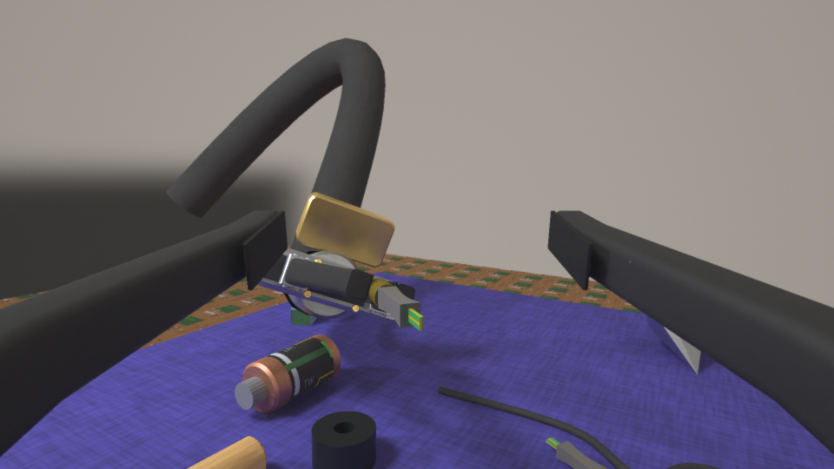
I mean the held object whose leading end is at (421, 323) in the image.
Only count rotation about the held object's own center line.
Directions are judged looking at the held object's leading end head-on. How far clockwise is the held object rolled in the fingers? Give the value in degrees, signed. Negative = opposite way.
-21
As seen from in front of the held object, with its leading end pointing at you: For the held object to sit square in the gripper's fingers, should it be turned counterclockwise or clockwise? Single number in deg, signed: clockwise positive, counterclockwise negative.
21
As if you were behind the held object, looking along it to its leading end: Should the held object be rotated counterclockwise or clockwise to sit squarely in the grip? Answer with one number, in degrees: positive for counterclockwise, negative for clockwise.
21
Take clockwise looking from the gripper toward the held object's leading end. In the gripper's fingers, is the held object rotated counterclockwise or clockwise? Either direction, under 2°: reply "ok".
Clockwise
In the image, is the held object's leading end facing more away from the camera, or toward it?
Toward
